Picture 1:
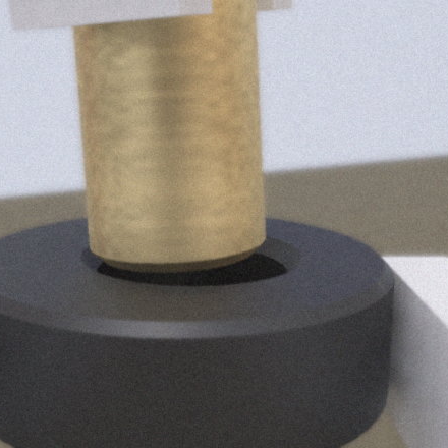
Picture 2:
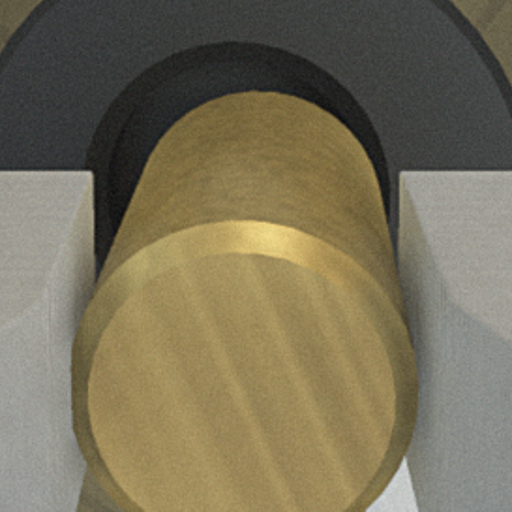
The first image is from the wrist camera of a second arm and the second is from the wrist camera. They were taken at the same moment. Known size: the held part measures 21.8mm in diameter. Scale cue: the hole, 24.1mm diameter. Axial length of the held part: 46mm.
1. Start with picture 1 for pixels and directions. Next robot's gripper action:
Tilt the held part's back end 3.4 deg to the right, pivoting on its tip. Shift the held part 1.7 mm to the right and 1.7 mm away from the viewer. Then push it straight in.
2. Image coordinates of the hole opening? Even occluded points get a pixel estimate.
(191, 253)
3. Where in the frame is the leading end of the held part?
(178, 252)
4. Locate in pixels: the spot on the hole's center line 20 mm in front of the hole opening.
(192, 95)
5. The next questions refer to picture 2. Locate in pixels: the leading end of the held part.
(259, 207)
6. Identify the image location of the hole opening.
(235, 196)
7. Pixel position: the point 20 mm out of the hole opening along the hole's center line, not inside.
(222, 245)
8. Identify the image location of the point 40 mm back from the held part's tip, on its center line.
(244, 367)
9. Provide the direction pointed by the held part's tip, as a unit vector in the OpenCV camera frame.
[0.05, -0.16, 0.99]
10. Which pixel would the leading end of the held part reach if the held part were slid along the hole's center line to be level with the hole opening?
(259, 206)
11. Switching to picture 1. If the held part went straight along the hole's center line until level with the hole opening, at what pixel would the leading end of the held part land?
(178, 257)
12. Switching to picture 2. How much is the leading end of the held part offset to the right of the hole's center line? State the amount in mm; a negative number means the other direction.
+2.2
